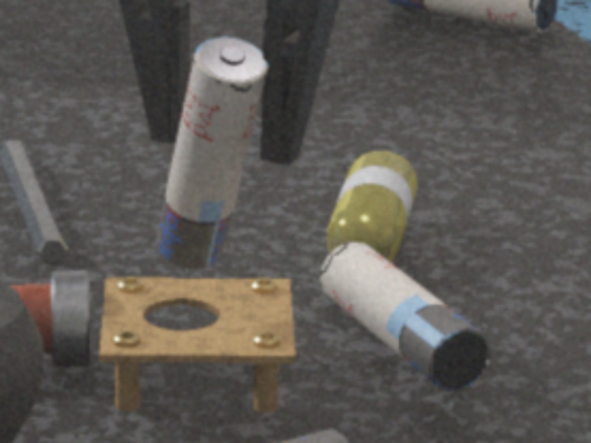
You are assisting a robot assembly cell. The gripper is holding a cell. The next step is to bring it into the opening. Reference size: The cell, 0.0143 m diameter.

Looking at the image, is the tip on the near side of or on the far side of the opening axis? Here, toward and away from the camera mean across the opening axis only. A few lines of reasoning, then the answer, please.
Tip at [189, 246], opening at [181, 314]
Gap along the axis ≈ 13.4 mm
Pushed straight in, it lands at [188, 304]
Its miss has a component of 9.9 px to the far side
Scale that way ≈ 1.98 px/mm
Offset = 9.9 / 1.98 = 5.0 mm
So: Far side

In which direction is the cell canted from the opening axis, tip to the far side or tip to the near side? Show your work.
If it were straight, the cell would be seen about 67° from end-on
It's seen about 49° from end-on
Its tail end leans 67 - 49 = 18° to the near side, so its tip points to the far side
So: Far side

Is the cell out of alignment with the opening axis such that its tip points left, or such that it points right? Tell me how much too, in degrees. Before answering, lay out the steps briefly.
Tip at [189, 246]
50 mm back along its center line: [231, 58]
If it were straight, that would be at [191, 17]
The difference has a component of 40.1 px right
At about 5.07 px/mm, that's 40.1 / 5.07 = 7.9 mm
Its tail end leans asin(7.9 / 50) = 9° that way, so its tip points left
So: 9 deg left

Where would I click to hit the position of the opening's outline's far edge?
[181, 298]

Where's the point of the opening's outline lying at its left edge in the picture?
[142, 314]

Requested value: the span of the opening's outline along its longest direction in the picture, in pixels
77

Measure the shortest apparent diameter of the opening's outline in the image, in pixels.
32

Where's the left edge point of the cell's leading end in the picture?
[155, 242]

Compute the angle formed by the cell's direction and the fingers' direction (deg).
21

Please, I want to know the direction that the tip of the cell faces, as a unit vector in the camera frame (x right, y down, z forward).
[-0.10, 0.69, 0.72]

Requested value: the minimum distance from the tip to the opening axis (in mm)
5.2
